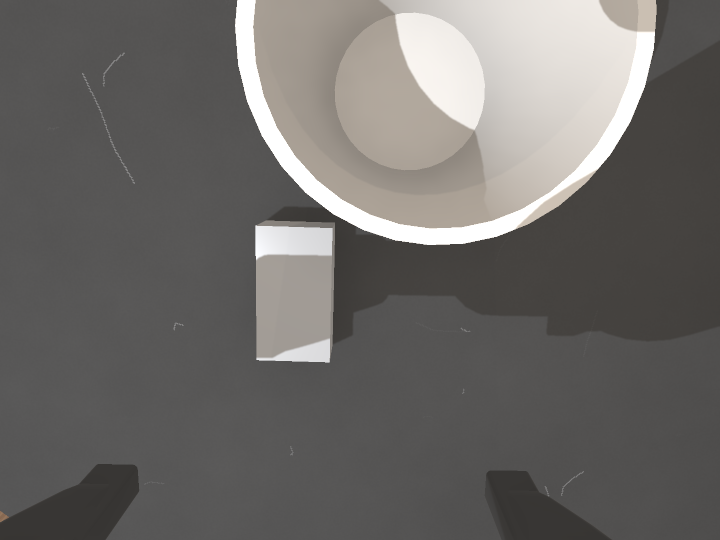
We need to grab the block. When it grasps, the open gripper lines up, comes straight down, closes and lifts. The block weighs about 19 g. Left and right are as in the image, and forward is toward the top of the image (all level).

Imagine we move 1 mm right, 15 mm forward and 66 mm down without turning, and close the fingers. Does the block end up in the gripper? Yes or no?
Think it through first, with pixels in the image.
Open fingertips: [218, 330] and [444, 334]
Their height above the table: 8 mm
Way in: clear.
The fingers overlap it by 10 mm from their tips.
Width at the pads: 26 mm
Once gripped, the pads press on it about 10° from head-on.
Weight: about 19 g
Center of mass: [296, 289], 16 mm horizontally from the middle of where it's gripped
The pads can hold that.
Answer: Yes

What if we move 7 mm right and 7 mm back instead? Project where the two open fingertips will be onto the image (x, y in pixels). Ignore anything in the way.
[173, 506] and [514, 512]
